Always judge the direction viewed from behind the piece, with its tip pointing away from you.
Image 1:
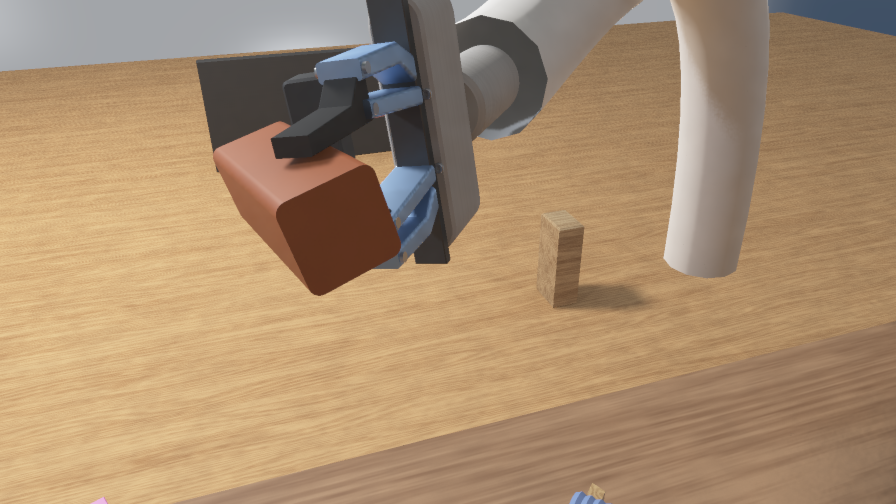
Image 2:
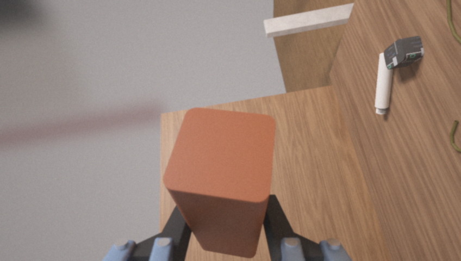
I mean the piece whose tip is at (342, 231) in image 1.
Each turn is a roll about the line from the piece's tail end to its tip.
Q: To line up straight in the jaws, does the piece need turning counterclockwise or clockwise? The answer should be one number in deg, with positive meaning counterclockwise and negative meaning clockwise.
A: 10
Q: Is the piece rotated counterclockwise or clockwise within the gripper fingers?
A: Clockwise
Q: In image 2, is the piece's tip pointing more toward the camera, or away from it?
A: Away
